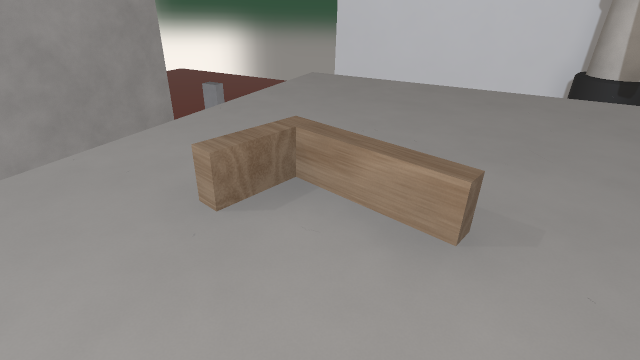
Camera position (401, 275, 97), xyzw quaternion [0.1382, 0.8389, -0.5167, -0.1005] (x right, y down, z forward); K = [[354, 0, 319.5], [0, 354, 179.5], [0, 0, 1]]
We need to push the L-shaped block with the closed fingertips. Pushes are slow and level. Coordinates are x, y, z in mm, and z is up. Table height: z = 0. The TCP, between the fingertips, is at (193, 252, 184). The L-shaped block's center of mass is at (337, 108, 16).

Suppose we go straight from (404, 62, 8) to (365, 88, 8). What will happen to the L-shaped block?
It slides along with almost no turn.
